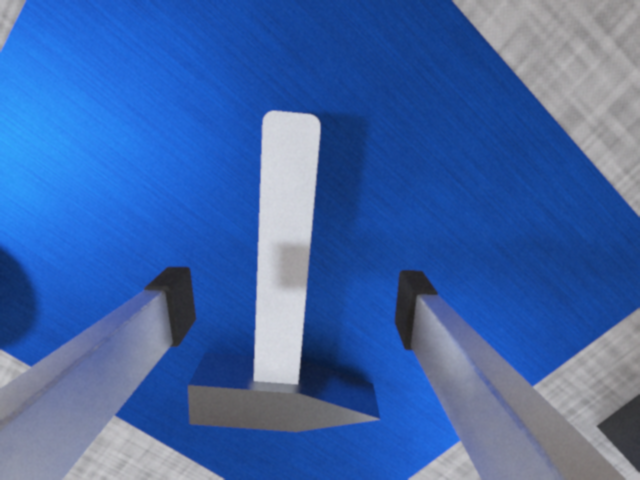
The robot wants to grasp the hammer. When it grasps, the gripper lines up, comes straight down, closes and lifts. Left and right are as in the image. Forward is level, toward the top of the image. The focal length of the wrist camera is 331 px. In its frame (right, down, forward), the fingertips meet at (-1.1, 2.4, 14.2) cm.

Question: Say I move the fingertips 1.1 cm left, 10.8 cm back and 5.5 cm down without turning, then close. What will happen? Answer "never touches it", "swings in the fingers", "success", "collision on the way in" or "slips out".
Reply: collision on the way in
